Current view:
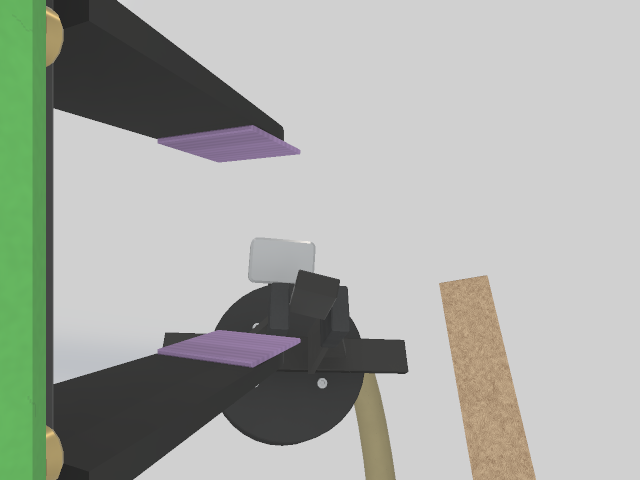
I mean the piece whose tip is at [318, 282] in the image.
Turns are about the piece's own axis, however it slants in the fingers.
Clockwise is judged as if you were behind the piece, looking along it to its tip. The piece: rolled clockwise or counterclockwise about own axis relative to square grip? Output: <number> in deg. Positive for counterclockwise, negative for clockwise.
+12.1

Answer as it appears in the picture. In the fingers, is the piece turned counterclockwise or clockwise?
clockwise

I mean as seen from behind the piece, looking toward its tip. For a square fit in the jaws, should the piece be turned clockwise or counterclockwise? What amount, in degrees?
clockwise, 12.1 degrees
